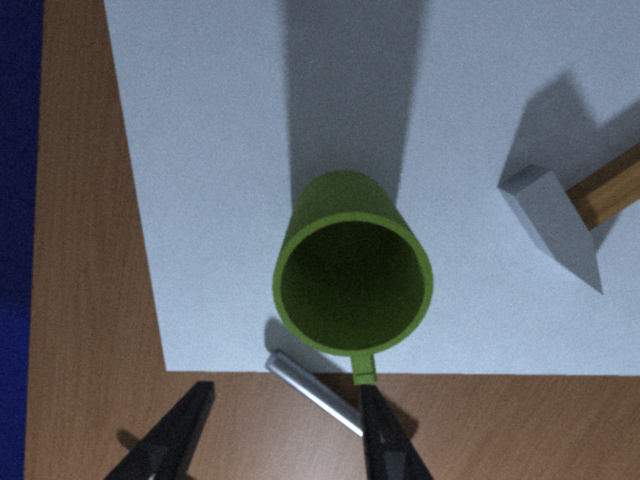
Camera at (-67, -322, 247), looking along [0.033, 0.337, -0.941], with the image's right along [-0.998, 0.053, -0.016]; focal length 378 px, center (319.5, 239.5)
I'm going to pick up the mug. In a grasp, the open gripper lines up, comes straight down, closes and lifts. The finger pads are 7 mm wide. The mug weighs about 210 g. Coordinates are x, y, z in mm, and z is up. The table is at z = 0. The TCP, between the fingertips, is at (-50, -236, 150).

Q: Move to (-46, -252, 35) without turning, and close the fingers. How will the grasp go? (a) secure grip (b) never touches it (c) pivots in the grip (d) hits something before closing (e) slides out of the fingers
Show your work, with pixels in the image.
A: Open fingertips: (258, 230) and (335, 232)
Their height above the table: 35 mm
Way in: clear.
The fingers overlap it by 67 mm from their tips.
Width at the pads: 4 mm
Once gripped, the pads press on it head-on.
Weight: about 210 g
Center of mass: (347, 254), 35 mm horizontally from the middle of where it's gripped
The pads can hold that.
Answer: a

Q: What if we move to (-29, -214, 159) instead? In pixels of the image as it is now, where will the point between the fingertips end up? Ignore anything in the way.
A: (221, 471)

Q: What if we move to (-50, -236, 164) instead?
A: (281, 425)

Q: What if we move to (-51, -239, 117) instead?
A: (296, 325)

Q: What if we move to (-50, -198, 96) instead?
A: (304, 375)
